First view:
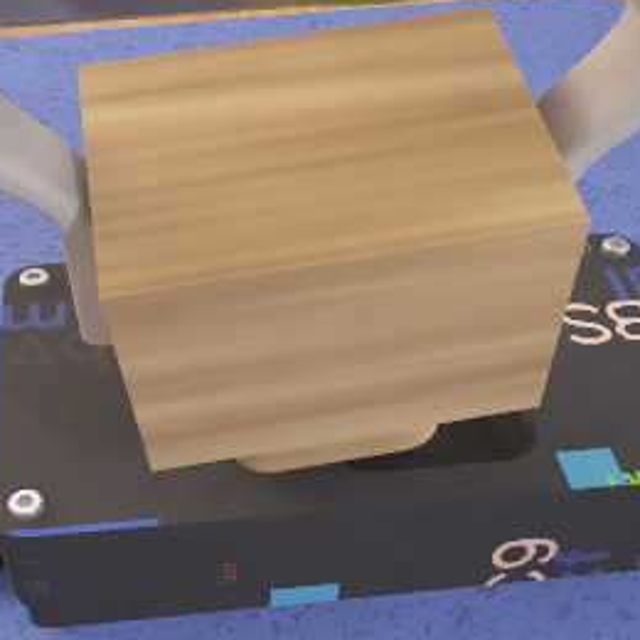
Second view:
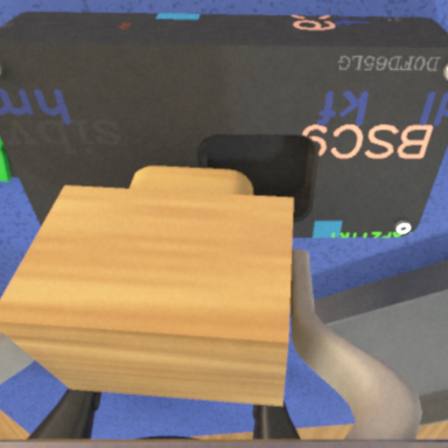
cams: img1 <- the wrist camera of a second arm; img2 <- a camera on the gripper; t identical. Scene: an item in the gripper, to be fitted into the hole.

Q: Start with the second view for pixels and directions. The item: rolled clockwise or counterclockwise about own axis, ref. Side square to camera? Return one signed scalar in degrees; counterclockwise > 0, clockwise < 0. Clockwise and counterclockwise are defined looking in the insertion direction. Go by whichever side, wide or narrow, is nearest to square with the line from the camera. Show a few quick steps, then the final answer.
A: Across its leading end, its midline runs from (147, 201) to (251, 207)
Square to the camera, that would run from (146, 192) to (249, 215)
So it's rolled about 16° counterclockwise
Answer: 16
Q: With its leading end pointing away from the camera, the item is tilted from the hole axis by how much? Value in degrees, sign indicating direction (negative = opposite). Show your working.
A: Leading end at (198, 204)
30 mm back along its center line: (174, 305)
If it were straight, that would be at (185, 295)
The difference has a component of 11.7 px away from the camera
At about 2.58 px/mm, that's 11.7 / 2.58 = 4.5 mm
Its tail end leans asin(4.5 / 30) = 9° that way, so its leading end points towards the camera
Answer: -9
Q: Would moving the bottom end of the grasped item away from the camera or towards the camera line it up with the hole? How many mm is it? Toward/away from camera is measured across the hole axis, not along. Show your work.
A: The second view: leading end at (198, 204), hole at (258, 182)
The first view: leading end at (321, 383), hole at (417, 391)
Let g be the gap along the axis, d the offset away from the second view's camera, and s the offset to the right in the second view
s ≈ -16.5 mm
In the second view it looks 5.6 mm out along the axis: 0.64 g + 0.76 d + 0.08 s = 5.6
In the first view it looks -1.2 mm out along the axis: 0.75 g - 0.64 d + 0.17 s = -1.2
Solving: g = 5.8 mm, d = 4.2 mm
Answer: 4.2 mm towards
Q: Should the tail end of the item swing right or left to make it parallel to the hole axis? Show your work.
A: Leading end at (198, 204)
30 mm back along its center line: (174, 305)
If it were straight, that would be at (185, 295)
The difference has a component of 12.0 px left
At about 4.45 px/mm, that's 12.0 / 4.45 = 2.7 mm
Its tail end leans asin(2.7 / 30) = 5° that way, so its leading end points right
Answer: Right
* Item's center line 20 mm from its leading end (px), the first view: (318, 289)
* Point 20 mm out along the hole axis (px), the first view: (436, 289)
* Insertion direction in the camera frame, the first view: [-0.04, 0.63, 0.77]
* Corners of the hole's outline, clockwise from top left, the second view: (198, 137), (317, 137), (307, 221), (206, 221)
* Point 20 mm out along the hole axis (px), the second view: (259, 233)
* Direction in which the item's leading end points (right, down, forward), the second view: [0.07, -0.72, 0.69]
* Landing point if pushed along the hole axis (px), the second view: (200, 190)
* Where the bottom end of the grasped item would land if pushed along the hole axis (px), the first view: (319, 411)
